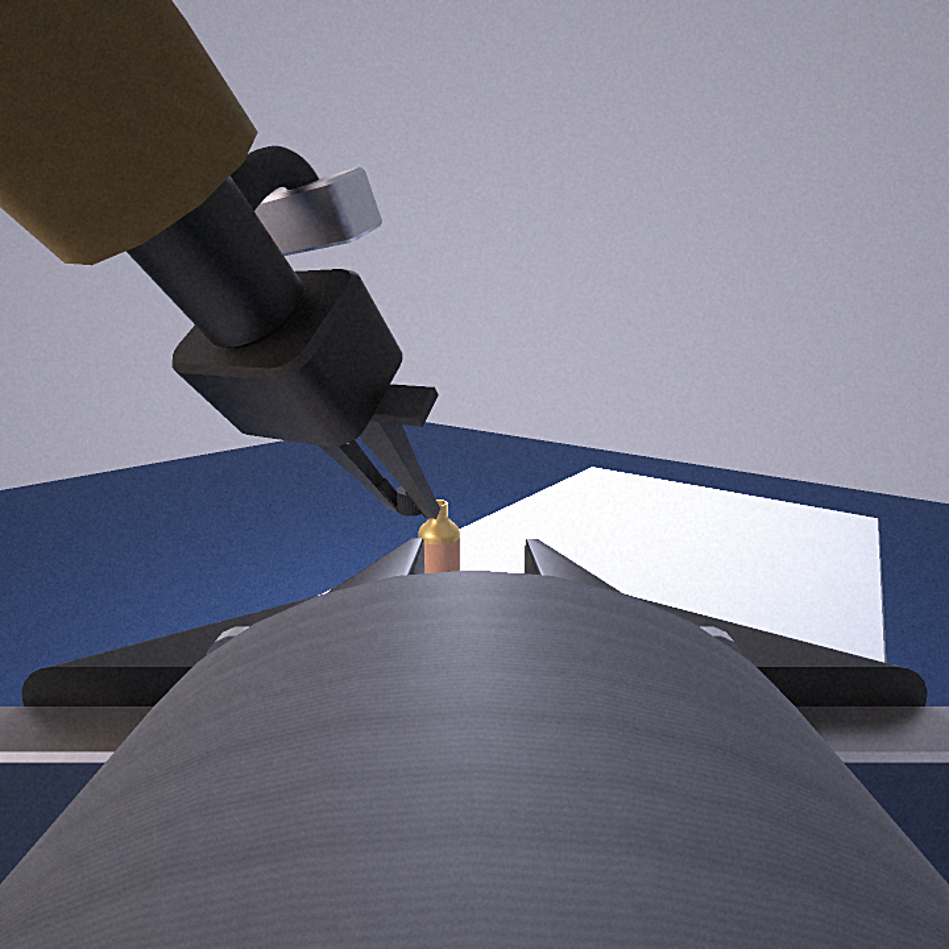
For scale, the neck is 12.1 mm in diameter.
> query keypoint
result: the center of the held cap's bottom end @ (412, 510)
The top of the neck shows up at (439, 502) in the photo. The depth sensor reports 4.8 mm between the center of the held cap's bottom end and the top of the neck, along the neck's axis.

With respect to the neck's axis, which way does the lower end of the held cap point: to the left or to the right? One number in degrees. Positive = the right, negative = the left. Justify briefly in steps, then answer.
Lower end at (412, 510)
10 mm back along its center line: (411, 495)
If it were straight, that would be at (411, 495)
The difference has a component of 0.7 px to the left
At about 1.62 px/mm, that's 0.7 / 1.62 = 0.4 mm
Its rear end leans asin(0.4 / 10) = 2° that way, so its lower end points to the right
Final answer: 2
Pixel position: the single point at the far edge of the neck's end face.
(438, 500)
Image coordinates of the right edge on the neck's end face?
(447, 502)
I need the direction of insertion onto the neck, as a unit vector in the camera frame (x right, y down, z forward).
[-0.01, 0.96, 0.27]
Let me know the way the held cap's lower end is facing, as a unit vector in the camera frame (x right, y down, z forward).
[0.02, 0.94, 0.34]
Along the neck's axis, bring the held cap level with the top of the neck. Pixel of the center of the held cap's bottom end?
(412, 517)
